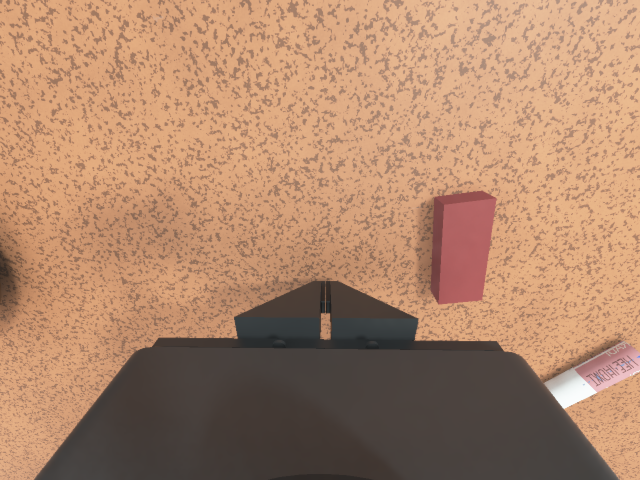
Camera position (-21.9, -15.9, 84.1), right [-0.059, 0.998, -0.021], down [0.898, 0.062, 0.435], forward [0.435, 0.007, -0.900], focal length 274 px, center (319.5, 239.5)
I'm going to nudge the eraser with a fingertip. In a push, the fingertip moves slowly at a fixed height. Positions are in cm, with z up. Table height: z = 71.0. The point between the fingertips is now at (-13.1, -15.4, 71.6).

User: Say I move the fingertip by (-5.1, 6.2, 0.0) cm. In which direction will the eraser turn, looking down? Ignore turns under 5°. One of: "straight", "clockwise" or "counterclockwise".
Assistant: clockwise

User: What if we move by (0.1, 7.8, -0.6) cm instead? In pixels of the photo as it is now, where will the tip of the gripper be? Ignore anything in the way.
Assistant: (460, 289)
